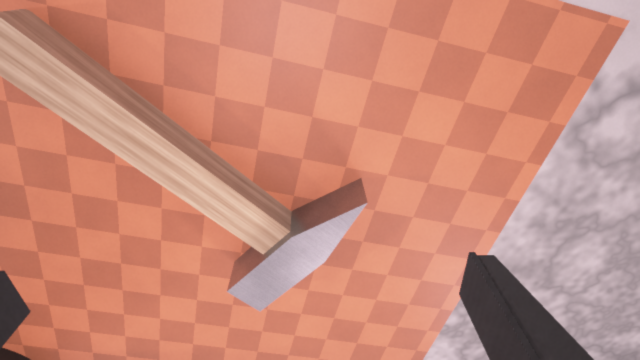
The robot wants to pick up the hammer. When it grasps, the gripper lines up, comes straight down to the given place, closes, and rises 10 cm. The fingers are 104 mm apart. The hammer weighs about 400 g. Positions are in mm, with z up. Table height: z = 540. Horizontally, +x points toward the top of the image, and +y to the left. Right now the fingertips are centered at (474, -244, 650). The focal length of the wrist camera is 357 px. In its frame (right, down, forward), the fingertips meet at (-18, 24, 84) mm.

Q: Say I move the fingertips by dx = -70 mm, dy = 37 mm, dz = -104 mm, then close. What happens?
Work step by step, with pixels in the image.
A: Open fingertips: (130, 240) and (309, 233)
Their height above the table: 6 mm
Way in: a finger hits the hammer at (310, 245).
Answer: A finger hits the hammer on the way in.

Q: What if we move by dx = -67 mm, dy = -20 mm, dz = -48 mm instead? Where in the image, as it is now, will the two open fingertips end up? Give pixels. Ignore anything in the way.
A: (203, 314) and (435, 304)
